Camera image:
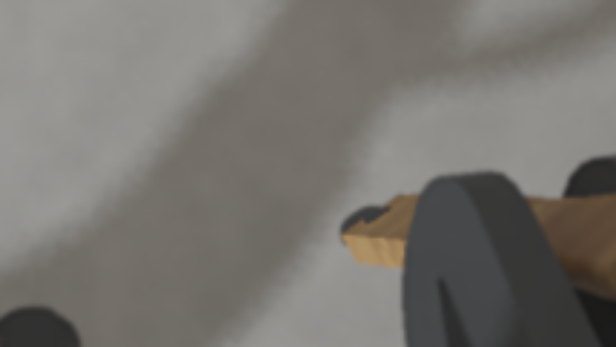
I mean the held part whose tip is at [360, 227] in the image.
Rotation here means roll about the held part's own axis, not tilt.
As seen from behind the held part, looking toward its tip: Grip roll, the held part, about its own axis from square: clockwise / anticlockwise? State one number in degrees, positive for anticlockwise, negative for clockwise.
30
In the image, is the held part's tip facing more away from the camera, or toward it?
Away
